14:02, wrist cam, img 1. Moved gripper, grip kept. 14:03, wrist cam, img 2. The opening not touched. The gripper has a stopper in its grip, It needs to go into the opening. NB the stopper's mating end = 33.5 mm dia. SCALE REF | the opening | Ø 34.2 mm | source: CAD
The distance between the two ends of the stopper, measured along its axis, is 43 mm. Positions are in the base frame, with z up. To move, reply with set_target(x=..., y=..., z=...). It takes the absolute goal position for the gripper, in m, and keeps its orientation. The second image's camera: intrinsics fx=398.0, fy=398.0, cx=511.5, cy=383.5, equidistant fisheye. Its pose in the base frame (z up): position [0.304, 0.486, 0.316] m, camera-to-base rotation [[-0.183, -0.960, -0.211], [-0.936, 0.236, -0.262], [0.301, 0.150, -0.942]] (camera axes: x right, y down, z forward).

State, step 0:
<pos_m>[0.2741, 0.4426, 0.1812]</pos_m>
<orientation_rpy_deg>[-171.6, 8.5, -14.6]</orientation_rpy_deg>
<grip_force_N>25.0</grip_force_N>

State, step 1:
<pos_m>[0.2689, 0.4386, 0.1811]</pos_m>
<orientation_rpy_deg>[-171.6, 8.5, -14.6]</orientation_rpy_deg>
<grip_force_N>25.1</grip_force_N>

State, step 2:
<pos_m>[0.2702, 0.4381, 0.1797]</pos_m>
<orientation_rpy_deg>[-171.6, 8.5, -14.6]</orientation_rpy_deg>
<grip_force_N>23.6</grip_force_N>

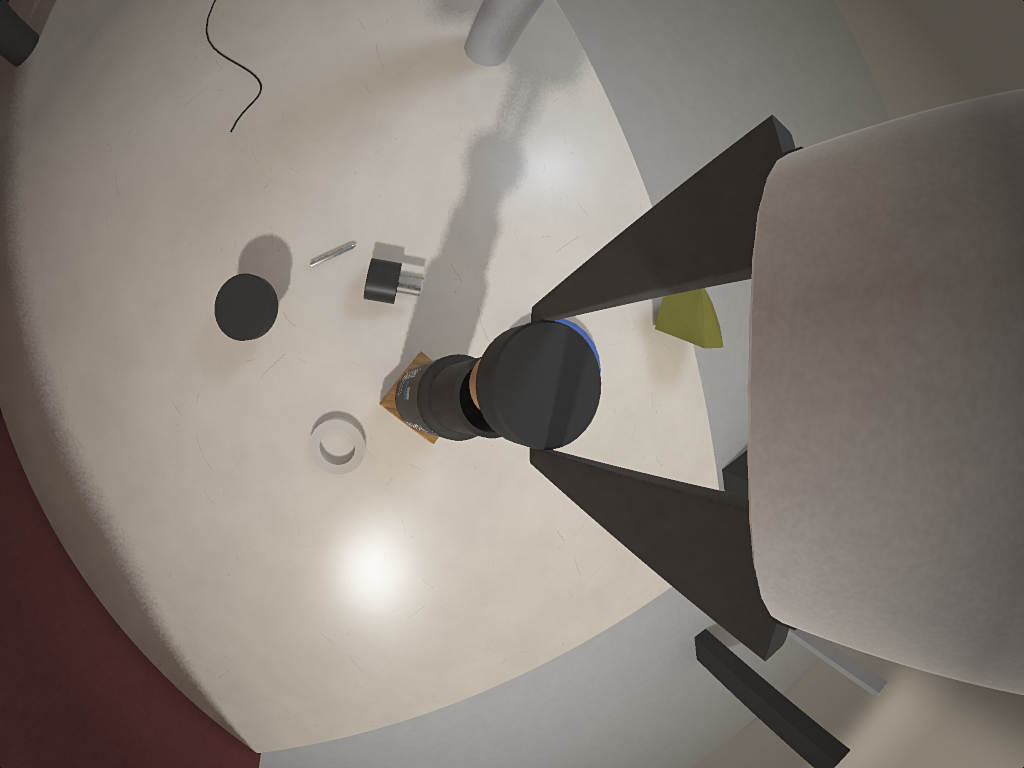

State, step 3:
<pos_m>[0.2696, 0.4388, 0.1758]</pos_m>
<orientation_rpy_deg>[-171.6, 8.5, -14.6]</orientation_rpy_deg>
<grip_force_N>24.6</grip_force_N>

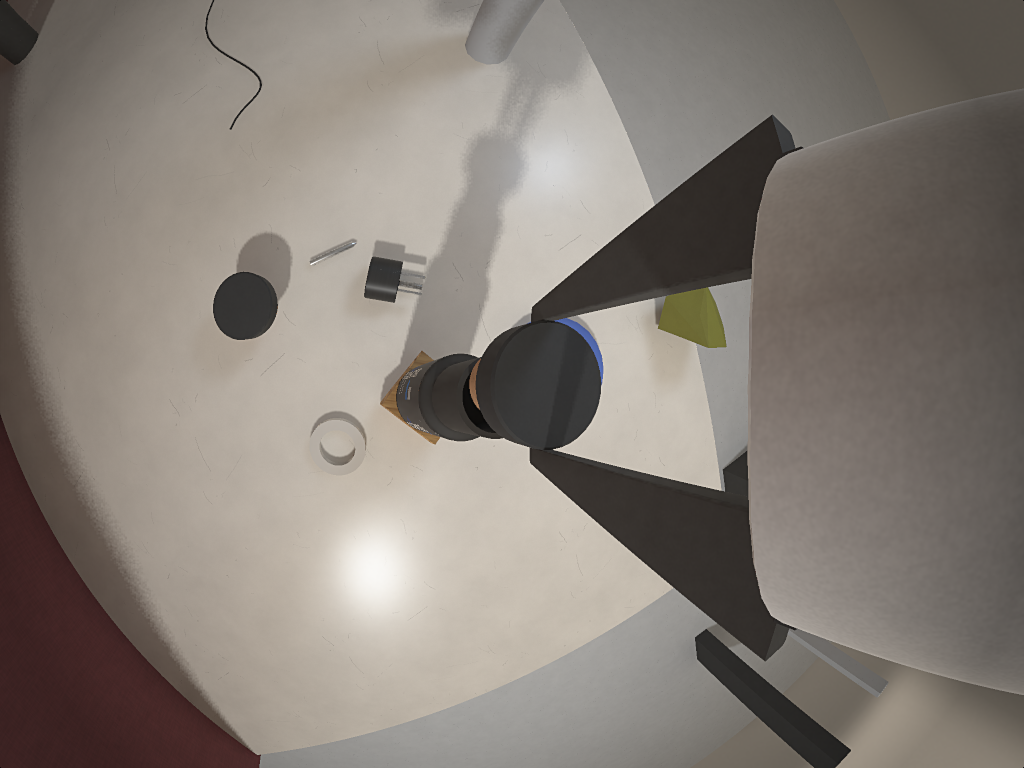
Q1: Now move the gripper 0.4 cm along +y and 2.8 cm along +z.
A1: set_target(x=0.2696, y=0.4428, z=0.2038)

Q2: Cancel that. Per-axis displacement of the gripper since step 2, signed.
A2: [-0.0006, 0.0007, -0.0039]
